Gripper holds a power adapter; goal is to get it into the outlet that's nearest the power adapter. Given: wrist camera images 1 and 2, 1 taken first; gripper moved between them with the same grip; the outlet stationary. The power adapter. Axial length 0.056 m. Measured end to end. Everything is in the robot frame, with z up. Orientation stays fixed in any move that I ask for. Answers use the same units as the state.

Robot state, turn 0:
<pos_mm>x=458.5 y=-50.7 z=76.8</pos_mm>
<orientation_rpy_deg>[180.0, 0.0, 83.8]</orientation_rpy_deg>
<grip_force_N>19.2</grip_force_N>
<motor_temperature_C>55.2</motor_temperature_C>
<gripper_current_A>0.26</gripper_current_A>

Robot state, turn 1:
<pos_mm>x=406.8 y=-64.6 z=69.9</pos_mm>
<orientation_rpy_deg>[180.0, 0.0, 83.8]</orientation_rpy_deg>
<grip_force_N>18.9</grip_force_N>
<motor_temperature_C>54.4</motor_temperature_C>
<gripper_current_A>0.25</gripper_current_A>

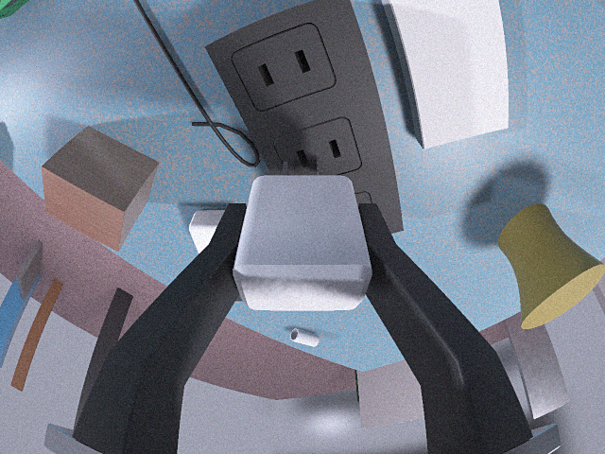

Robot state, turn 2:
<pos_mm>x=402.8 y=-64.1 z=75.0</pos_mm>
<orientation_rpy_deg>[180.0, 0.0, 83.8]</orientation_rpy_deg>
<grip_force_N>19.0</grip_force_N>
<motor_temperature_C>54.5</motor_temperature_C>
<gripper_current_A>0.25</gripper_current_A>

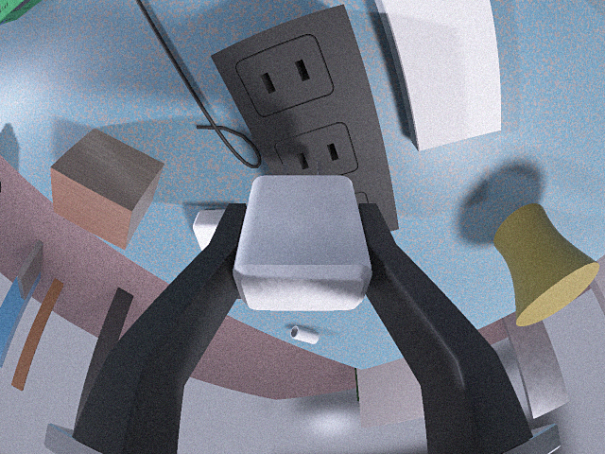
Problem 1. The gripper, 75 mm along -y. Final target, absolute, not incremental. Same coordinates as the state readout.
x=402.8 y=-139.1 z=75.0
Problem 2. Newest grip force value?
19.0 N
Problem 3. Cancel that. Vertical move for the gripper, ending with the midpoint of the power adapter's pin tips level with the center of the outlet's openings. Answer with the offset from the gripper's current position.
x=0.0 y=0.0 z=-6.7
